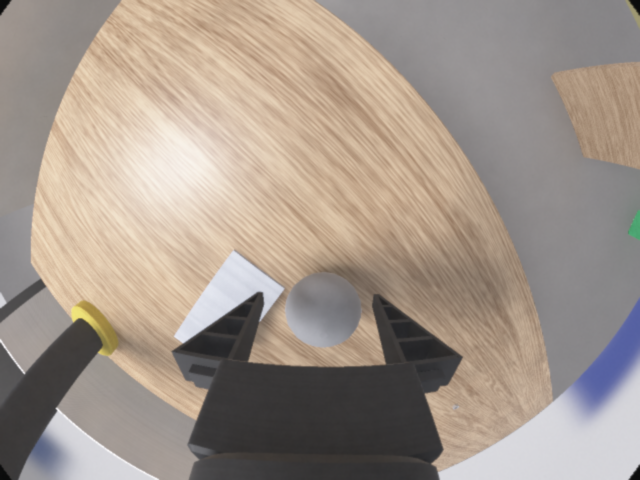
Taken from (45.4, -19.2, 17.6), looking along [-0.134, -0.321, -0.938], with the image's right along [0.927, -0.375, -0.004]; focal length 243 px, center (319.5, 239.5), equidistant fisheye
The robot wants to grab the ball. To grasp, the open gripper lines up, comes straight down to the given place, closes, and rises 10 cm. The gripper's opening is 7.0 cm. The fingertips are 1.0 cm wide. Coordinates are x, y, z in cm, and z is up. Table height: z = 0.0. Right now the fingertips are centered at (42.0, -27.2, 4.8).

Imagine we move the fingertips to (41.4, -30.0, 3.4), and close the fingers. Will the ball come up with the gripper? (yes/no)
yes

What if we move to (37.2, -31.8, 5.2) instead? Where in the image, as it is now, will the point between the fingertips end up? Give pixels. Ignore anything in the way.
(283, 365)

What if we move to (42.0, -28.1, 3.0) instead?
(323, 295)

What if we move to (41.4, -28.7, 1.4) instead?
(318, 292)

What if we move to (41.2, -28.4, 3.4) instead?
(314, 304)
